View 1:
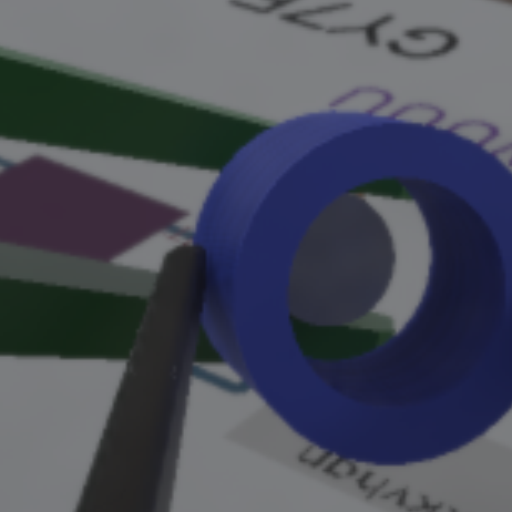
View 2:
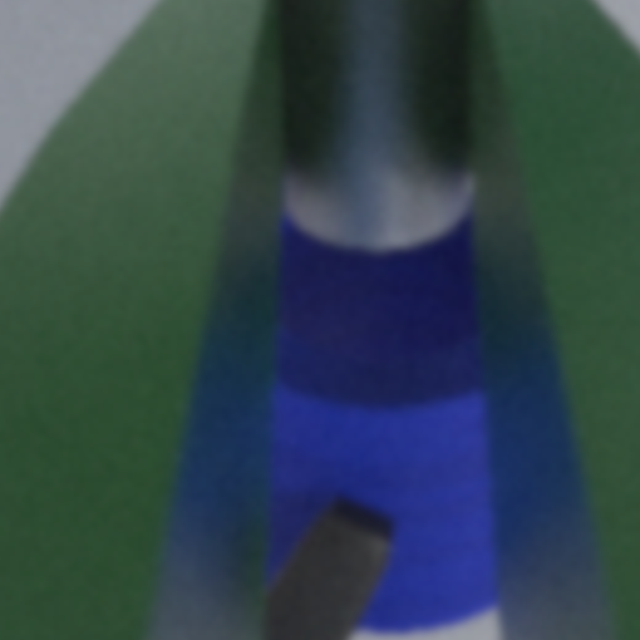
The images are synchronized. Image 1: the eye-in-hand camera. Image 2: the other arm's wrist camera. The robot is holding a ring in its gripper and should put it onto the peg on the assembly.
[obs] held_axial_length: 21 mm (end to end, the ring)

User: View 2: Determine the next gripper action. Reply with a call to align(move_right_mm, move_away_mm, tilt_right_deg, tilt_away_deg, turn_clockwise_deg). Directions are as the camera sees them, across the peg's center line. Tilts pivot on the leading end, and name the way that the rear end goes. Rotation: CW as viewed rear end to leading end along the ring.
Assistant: align(-0.5, 0.0, 0, -9, 0)
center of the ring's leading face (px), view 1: (335, 258)
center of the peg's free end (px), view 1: (329, 258)
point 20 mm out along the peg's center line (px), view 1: (346, 284)
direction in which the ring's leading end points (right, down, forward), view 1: [-0.25, 0.13, 0.96]
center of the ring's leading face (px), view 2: (385, 267)
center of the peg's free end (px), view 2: (376, 196)
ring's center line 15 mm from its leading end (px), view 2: (388, 428)
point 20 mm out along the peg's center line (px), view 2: (379, 447)
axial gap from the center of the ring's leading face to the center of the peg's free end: 5.4 mm
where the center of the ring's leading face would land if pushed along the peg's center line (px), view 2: (385, 196)
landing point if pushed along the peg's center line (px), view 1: (330, 252)
